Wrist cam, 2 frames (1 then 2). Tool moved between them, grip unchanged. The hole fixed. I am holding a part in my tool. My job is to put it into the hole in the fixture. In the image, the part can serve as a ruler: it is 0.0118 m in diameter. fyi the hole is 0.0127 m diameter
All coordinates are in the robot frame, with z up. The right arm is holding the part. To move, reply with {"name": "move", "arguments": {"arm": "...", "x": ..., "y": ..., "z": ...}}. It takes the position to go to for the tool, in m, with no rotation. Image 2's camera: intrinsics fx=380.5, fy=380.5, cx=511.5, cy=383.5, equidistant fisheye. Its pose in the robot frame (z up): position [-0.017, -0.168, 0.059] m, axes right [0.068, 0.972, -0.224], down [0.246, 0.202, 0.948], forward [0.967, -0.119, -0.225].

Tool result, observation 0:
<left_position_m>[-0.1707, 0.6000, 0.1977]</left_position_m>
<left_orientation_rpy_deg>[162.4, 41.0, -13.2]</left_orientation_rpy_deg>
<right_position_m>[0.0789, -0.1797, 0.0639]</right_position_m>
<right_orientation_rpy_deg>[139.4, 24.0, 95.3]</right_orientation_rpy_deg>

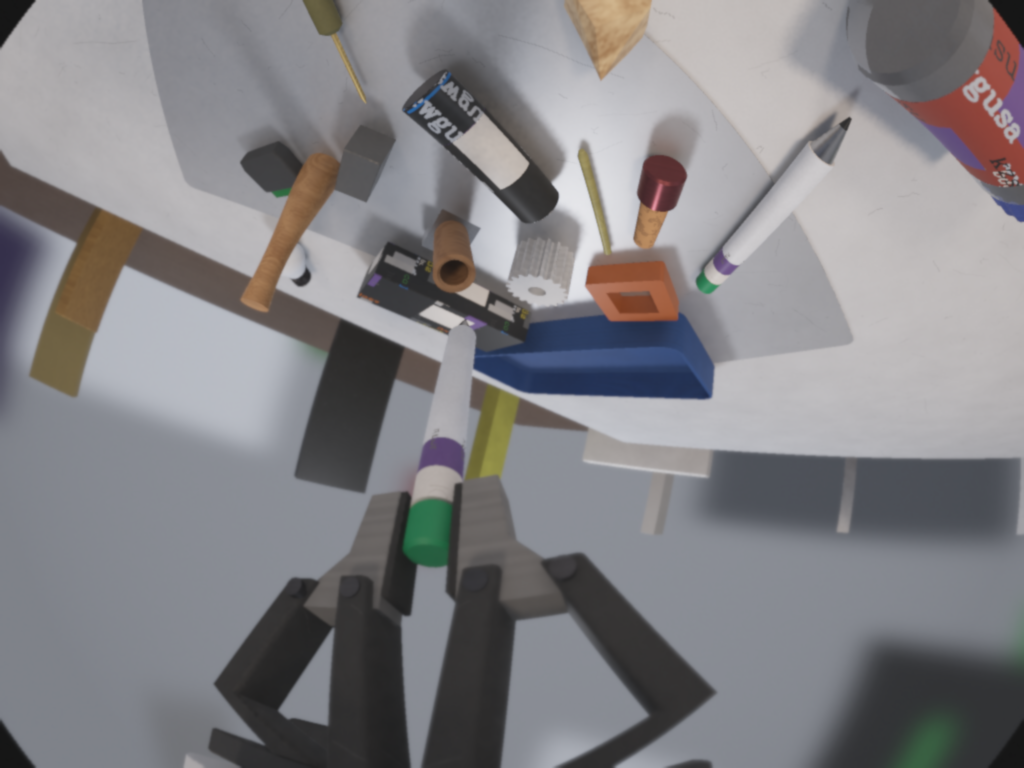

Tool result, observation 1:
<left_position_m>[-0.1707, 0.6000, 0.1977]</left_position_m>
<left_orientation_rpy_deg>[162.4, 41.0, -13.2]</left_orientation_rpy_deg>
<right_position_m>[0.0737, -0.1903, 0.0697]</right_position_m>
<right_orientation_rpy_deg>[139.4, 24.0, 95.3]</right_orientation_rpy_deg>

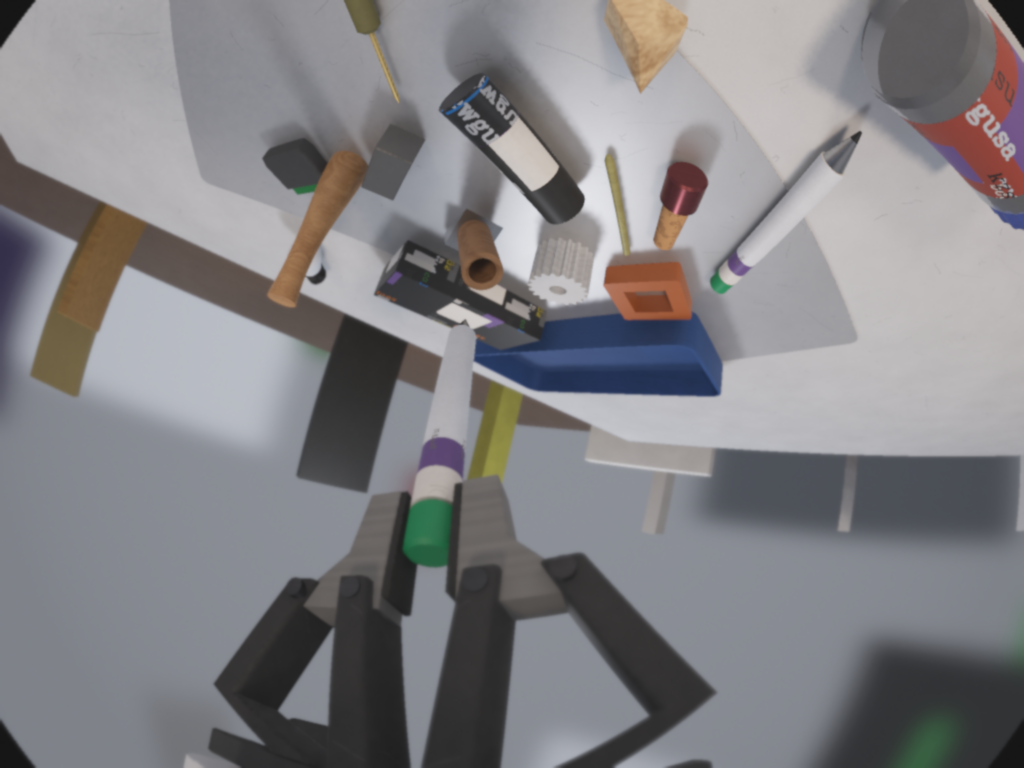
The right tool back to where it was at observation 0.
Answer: {"name": "move", "arguments": {"arm": "right", "x": 0.0789, "y": -0.1797, "z": 0.0639}}
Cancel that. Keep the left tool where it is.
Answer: {"name": "move", "arguments": {"arm": "left", "x": -0.1707, "y": 0.6000, "z": 0.1977}}
